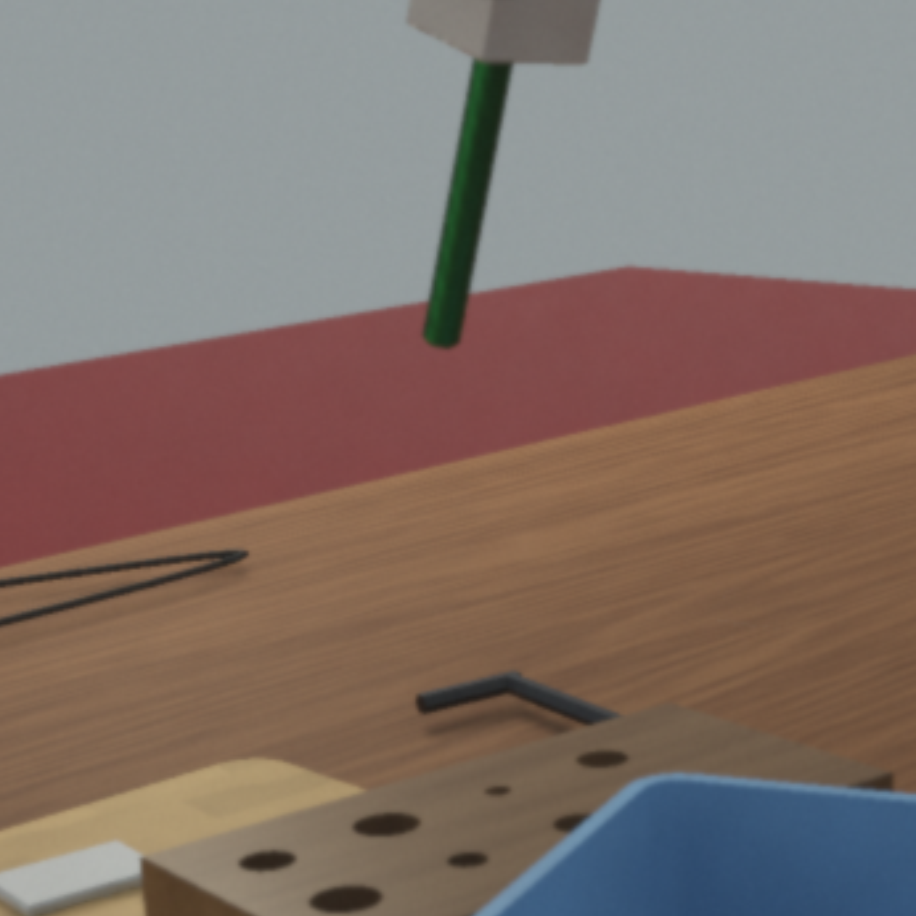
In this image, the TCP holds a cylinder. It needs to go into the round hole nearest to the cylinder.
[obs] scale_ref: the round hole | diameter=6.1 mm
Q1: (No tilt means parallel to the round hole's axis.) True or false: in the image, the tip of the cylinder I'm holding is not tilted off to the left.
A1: False

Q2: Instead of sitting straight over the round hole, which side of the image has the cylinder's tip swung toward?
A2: Left

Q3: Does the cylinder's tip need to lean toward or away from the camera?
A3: It needs to lean toward the camera.

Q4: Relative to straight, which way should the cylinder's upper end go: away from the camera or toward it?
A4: Its upper end should go away from the camera.

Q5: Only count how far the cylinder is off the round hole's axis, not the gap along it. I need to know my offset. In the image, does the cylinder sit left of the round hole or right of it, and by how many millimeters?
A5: Right of it, 0.7 mm

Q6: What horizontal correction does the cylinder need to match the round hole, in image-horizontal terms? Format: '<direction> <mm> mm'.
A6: left 0.7 mm

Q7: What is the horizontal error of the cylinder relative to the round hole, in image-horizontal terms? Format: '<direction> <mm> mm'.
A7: right 0.7 mm
